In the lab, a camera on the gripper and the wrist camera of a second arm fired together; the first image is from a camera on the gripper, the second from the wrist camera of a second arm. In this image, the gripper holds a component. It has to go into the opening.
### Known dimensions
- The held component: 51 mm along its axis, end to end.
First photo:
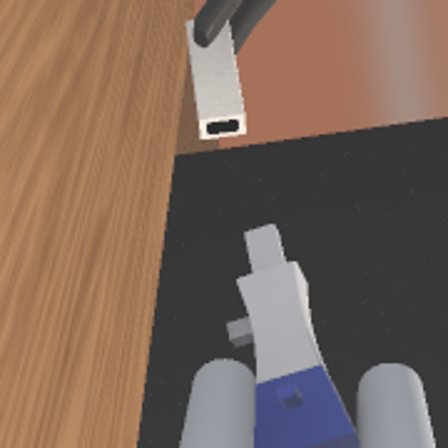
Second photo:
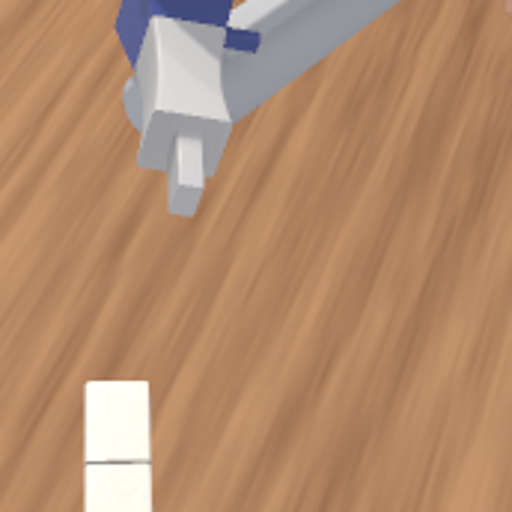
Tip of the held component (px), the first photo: [261, 231]
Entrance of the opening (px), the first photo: [222, 127]
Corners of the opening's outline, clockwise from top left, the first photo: [206, 123], [237, 119], [238, 130], [207, 134]
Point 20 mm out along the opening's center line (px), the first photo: [237, 225]
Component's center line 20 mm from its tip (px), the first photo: [289, 355]
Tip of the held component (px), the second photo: [186, 200]
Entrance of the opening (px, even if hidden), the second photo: [117, 408]
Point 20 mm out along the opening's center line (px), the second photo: [116, 261]
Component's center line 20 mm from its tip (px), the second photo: [181, 74]
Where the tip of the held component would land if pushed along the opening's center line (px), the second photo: [195, 386]
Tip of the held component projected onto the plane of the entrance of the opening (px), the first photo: [238, 99]
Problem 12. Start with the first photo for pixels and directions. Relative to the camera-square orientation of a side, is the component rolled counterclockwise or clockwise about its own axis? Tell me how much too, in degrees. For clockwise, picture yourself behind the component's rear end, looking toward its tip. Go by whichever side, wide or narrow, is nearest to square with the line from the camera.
Can't tell exactly from this view: somewhere between 23° clockwise and 14° counterclockwise. I'd look again from closer, or from another side.
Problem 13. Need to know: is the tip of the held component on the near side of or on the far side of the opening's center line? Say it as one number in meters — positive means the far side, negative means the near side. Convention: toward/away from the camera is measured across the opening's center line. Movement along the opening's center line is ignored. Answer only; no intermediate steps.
-0.0075
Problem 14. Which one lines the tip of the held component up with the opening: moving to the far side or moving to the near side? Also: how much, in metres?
Far side, 0.0075 m
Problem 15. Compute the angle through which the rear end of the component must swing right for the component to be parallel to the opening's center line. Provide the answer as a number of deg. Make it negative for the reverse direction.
-3
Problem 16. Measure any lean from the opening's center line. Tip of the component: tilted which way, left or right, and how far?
3° to the left
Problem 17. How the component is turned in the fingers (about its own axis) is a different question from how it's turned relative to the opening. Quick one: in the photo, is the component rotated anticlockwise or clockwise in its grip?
It's rotated anticlockwise in its grip.
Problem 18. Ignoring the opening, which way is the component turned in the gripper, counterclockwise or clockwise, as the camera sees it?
It's turned counterclockwise in the gripper.
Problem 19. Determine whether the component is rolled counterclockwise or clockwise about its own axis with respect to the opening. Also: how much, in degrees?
Counterclockwise, 13°
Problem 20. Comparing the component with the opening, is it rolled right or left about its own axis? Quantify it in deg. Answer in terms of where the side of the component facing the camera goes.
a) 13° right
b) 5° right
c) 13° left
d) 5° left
c
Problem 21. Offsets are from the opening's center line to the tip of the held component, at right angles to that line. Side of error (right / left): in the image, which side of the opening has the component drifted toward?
Right
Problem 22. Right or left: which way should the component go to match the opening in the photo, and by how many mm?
Left, 3.5 mm
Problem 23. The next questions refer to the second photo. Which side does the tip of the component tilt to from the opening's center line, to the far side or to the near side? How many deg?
Far side, 3°
